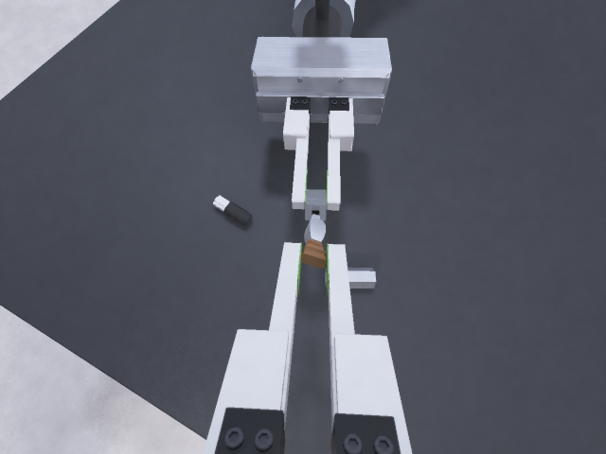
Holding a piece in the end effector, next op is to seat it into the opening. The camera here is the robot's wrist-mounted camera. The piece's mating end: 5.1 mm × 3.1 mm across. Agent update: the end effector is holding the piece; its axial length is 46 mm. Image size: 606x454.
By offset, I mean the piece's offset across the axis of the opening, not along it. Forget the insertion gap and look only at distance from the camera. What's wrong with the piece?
Too close to the camera.
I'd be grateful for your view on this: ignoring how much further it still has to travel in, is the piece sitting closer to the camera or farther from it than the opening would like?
closer
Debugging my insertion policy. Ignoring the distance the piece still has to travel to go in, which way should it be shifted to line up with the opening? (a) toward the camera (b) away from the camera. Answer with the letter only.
b
